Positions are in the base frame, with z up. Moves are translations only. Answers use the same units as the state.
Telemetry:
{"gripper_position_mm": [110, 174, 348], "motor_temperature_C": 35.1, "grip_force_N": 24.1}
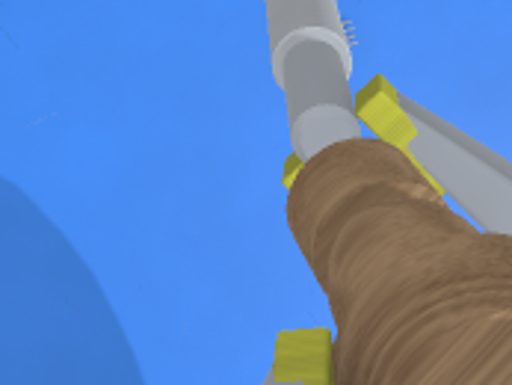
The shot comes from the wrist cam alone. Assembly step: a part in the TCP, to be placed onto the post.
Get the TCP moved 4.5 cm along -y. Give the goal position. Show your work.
Now at [110, 174, 348]
Move by [0, -45, 0]
x: 110 + 0 = 110
y: 174 - 45 = 129
z: 348 + 0 = 348
So: [110, 129, 348]
